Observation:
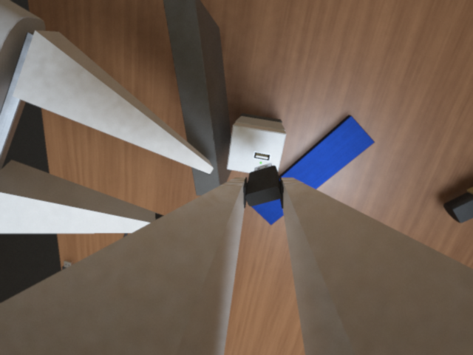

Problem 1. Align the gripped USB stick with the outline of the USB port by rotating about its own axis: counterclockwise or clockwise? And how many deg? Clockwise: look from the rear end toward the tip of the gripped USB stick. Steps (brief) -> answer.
Across its tip, its midline runs from (255,170) to (272,165)
Matched to the USB port, that would run from (254,166) to (272,169)
So it's rolled about 28° counterclockwise
Answer: 28° clockwise
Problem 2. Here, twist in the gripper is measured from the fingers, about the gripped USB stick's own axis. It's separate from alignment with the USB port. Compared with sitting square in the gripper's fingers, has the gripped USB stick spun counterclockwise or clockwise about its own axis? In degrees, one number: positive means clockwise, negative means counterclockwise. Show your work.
Across its tip, its midline runs from (255,170) to (272,165)
Square in the fingers, that would run from (254,168) to (272,167)
So it's rolled about 17° counterclockwise
Answer: -17
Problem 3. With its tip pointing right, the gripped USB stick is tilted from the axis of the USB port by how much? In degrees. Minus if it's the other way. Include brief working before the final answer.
Tip at (263,168)
30 mm back along its center line: (263,183)
If it were straight, that would be at (263,183)
The difference has a component of 0.0 px left
At about 1.78 px/mm, that's 0.0 / 1.78 = 0.0 mm
Its rear end leans asin(0.0 / 30) = 0° that way
Answer: 0
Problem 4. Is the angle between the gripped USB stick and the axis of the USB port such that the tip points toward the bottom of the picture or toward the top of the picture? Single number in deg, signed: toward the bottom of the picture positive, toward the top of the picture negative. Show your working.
Tip at (263,168)
30 mm back along its center line: (263,183)
If it were straight, that would be at (263,183)
The difference has a component of 0.0 px toward the bottom of the picture
At about 1.66 px/mm, that's 0.0 / 1.66 = 0.0 mm
Its rear end leans asin(0.0 / 30) = 0° that way
Answer: 0
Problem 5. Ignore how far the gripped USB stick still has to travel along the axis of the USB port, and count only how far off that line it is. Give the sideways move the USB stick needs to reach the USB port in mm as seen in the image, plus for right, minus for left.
-1.5 mm
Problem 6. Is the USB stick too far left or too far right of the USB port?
right
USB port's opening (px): (262,156)
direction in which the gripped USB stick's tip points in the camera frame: [0.11, -0.33, 0.94]
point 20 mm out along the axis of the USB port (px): (261,163)
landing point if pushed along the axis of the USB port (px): (263,158)
